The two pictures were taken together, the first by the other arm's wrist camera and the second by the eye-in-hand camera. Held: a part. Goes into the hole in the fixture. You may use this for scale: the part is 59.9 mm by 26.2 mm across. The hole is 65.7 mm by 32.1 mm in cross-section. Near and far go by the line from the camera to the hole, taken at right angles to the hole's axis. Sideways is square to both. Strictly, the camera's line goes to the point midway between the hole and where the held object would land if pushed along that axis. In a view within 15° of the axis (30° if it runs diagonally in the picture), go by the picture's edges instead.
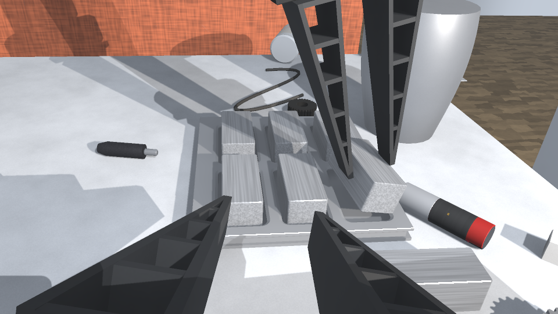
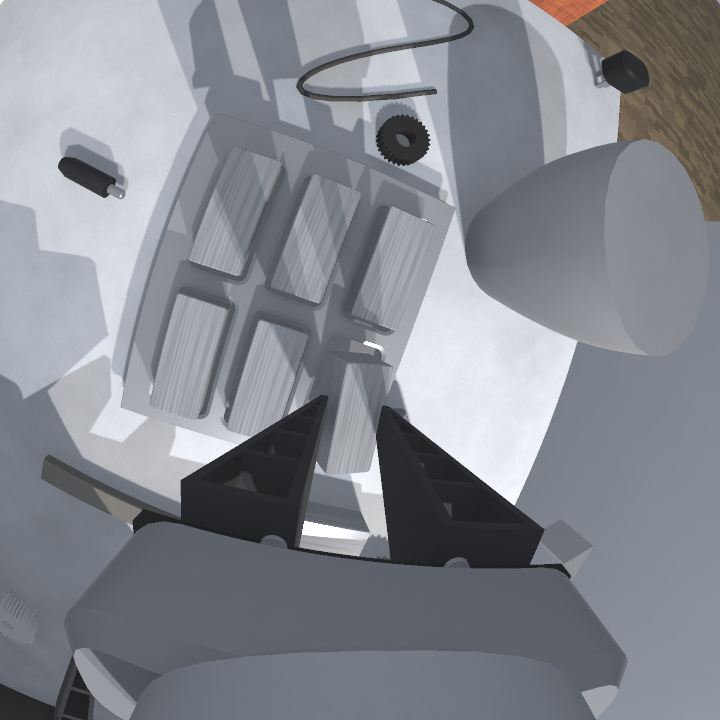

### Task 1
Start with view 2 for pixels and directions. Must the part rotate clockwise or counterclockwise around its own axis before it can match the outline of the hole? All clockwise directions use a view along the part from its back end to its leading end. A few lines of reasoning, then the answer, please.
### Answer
Across its leading end, its midline runs from (330, 452) to (349, 352)
Matched to the hole, that would run from (322, 451) to (357, 354)
So it's rolled about 10° counterclockwise
So: Clockwise
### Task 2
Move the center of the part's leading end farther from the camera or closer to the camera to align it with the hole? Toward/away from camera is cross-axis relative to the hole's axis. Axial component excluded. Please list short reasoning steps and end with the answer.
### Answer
View 2: leading end at (339, 404), hole at (338, 397)
View 1: leading end at (358, 186), hole at (356, 191)
Let g be the gap along the axis, d the offset away from view 2's camera, and s the offset to the right in view 2
s ≈ -1.6 mm
In view 2 it looks 3.4 mm out along the axis: 0.36 g + 0.93 d + 0.01 s = 3.4
In view 1 it looks 3.4 mm out along the axis: 0.83 g - 0.19 d + 0.53 s = 3.4
Solving: g = 5.5 mm, d = 1.6 mm
So: Closer
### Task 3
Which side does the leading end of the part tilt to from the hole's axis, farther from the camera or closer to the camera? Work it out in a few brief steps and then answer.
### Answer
Leading end at (339, 404)
20 mm back along its center line: (355, 419)
If it were straight, that would be at (347, 417)
The difference has a component of 6.6 px farther from the camera
At about 1.81 px/mm, that's 6.6 / 1.81 = 3.6 mm
Its back end leans asin(3.6 / 20) = 10° that way, so its leading end points closer to the camera
So: Closer
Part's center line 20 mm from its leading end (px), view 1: (369, 163)
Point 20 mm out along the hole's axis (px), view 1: (360, 168)
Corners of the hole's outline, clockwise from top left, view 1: (325, 167), (364, 166), (392, 218), (346, 220)
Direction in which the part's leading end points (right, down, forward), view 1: [-0.29, 0.84, 0.46]
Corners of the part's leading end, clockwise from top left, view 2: (327, 350), (369, 354), (349, 451), (309, 452)
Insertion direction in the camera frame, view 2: [-0.24, -0.21, 0.95]
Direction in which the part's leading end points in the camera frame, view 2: [-0.46, -0.27, 0.85]
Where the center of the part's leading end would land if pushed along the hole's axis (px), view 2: (337, 401)
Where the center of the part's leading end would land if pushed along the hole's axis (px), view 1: (357, 192)
